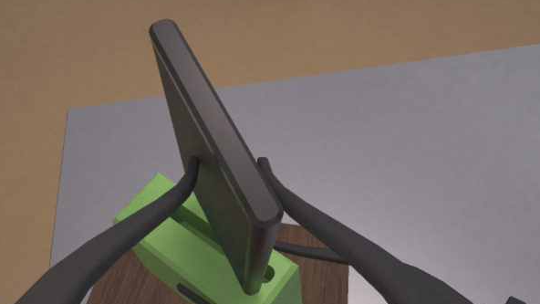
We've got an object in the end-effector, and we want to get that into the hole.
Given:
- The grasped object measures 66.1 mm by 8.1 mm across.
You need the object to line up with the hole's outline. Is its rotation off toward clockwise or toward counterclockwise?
It's off toward clockwise.

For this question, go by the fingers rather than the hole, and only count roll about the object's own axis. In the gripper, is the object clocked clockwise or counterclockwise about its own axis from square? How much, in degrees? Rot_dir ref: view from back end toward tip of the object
Counterclockwise, 28 degrees

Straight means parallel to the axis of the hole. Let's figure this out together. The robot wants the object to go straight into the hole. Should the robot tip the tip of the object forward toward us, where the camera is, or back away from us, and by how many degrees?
Forward toward us, 13 degrees.

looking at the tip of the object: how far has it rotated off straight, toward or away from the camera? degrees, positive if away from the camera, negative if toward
+13°

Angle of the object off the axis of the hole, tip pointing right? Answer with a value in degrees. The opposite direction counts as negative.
-4

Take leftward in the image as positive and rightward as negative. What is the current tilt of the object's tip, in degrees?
4°

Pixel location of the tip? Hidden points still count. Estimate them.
[221, 228]

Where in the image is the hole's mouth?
[215, 239]

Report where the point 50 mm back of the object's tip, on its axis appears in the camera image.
[217, 192]

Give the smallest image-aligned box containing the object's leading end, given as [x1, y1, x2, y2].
[188, 171, 257, 292]

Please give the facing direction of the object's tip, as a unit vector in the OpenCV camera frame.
[0.03, 0.41, 0.91]

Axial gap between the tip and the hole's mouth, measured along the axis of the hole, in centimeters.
0.9 cm

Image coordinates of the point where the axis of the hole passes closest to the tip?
[212, 231]

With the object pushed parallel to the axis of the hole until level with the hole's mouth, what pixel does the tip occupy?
[224, 236]

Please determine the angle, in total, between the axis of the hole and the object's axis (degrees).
14 degrees
